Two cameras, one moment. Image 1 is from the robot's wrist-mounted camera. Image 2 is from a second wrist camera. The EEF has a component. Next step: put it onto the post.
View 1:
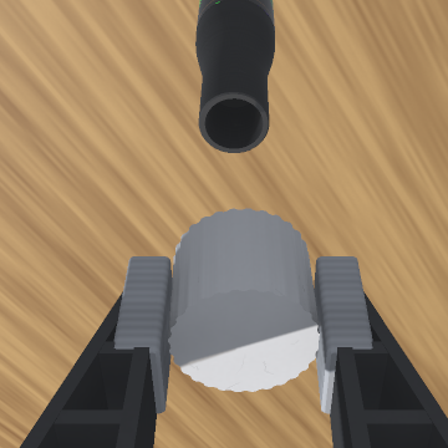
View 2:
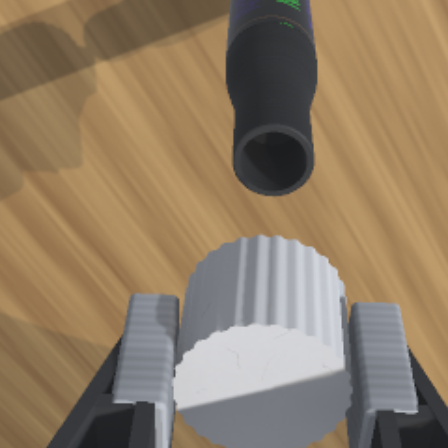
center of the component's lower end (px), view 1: x=241, y=261
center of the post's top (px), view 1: x=234, y=124
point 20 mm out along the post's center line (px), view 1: x=232, y=183
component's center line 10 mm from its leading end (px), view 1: x=243, y=306
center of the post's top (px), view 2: x=273, y=162
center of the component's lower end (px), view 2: x=265, y=300
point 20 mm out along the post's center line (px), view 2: x=274, y=227
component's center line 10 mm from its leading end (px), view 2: x=263, y=350
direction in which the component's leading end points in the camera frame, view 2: [0.03, -0.60, 0.80]
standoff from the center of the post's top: 40 mm
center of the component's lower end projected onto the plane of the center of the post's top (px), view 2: x=264, y=155
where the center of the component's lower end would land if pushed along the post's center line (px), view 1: x=241, y=129
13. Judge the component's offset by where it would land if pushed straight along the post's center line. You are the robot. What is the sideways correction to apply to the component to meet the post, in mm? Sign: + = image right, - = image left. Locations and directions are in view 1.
-2 mm
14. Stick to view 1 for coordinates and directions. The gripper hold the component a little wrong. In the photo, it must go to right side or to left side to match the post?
Left side
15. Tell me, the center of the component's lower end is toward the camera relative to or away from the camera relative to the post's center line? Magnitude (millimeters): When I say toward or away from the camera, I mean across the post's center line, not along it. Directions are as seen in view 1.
1 mm away
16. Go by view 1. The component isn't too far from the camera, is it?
Yes, it is.
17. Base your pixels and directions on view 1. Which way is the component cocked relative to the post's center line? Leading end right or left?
left
